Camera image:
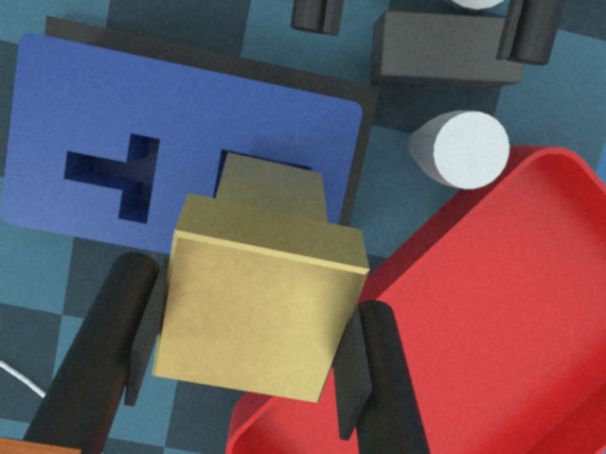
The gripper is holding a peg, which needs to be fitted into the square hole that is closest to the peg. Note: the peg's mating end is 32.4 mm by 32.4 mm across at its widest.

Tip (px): (265, 204)
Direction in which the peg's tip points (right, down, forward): [-0.02, -0.50, 0.87]
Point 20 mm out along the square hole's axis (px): (255, 211)
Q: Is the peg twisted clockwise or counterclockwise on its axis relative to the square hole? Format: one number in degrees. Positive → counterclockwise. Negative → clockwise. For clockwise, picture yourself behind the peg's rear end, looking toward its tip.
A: -2
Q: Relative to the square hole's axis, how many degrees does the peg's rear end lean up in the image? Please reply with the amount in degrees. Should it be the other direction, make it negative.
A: -19
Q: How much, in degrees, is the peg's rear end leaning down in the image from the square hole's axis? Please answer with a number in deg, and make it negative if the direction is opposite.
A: 19
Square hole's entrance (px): (258, 202)
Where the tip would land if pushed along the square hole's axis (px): (265, 201)
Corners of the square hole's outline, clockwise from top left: (221, 148), (311, 167), (293, 254), (205, 237)
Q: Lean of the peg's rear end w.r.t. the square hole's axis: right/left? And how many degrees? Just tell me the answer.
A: Left, 1°
